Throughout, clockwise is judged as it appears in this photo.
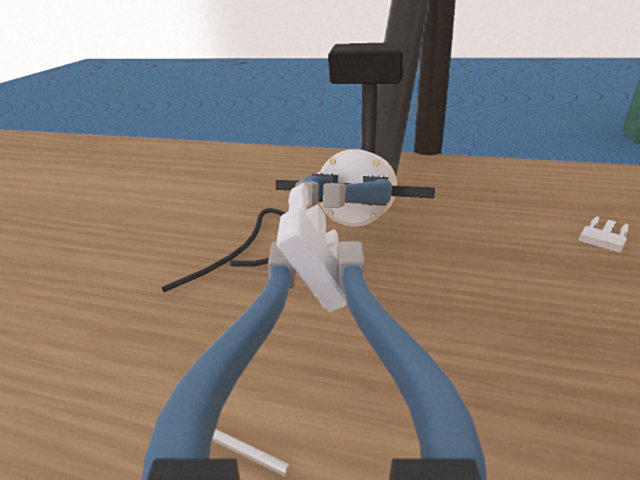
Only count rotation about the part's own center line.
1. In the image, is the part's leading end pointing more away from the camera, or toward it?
away

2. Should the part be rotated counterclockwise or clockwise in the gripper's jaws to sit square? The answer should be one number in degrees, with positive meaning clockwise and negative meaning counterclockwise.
30.2

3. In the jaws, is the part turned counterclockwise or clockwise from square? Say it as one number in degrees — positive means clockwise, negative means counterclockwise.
-30.2
